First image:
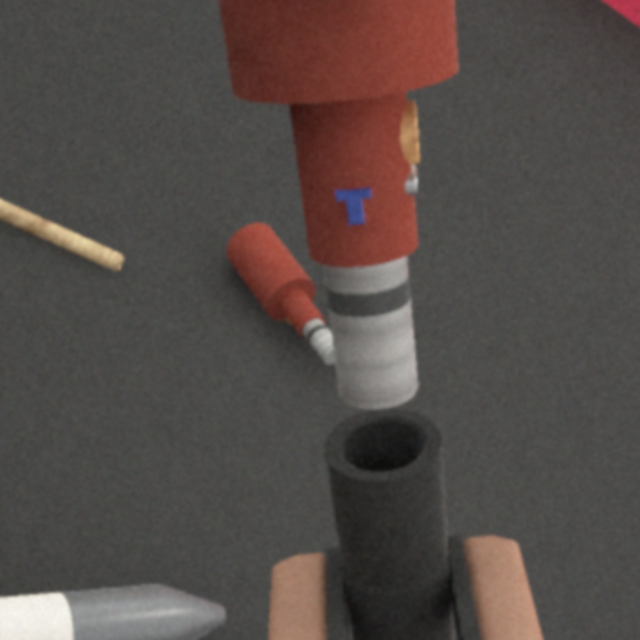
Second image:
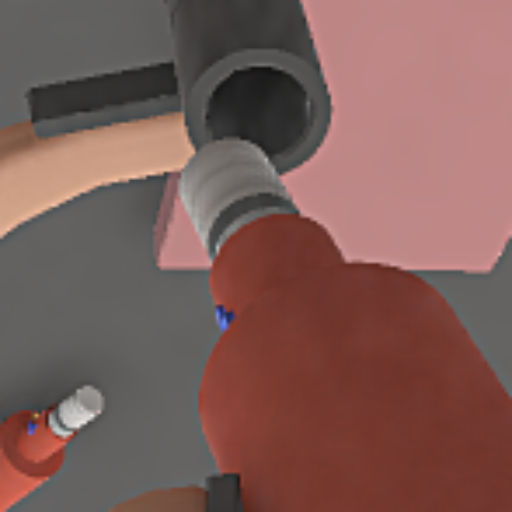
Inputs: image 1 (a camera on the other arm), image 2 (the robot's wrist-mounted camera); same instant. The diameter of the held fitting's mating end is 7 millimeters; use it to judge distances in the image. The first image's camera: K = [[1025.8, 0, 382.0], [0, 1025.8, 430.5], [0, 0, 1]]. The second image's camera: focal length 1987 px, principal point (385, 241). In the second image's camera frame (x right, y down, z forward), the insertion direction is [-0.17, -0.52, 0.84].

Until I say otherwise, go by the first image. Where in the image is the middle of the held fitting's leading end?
(378, 391)

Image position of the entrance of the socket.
(382, 442)

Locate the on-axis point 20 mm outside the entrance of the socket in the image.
(362, 257)

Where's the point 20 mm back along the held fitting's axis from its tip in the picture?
(354, 166)

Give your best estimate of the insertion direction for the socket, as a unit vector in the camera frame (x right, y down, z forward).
[0.08, 0.79, 0.61]

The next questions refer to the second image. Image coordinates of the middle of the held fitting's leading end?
(224, 179)

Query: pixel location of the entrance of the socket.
(258, 115)

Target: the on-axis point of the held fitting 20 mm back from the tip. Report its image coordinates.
(303, 325)

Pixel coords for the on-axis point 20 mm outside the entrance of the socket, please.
(291, 254)

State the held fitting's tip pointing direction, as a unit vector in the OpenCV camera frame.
[-0.32, -0.49, 0.81]

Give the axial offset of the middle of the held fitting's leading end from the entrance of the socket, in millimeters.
8.5

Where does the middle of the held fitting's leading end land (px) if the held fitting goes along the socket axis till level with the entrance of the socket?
(214, 124)

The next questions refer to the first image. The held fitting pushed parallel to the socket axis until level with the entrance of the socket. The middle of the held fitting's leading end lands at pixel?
(386, 465)

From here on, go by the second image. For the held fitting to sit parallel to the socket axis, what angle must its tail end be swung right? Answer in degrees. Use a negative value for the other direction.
-9.1

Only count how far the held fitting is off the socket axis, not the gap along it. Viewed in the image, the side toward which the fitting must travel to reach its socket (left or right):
Right

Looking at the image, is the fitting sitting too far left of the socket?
Yes
